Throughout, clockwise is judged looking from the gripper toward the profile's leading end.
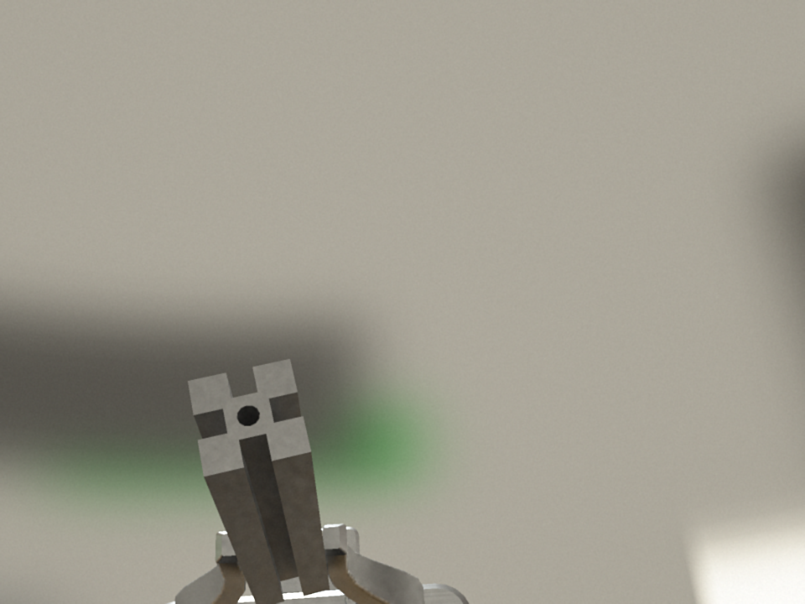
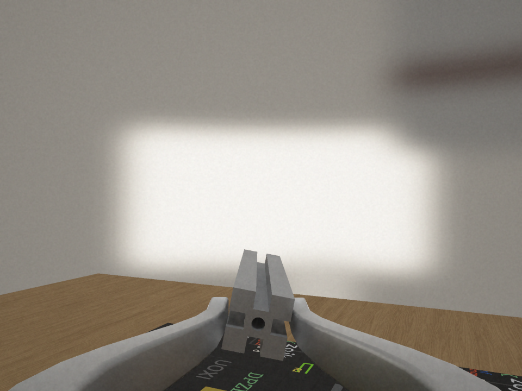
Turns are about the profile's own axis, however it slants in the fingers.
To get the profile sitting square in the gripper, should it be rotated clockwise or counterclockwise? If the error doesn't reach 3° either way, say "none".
Counterclockwise
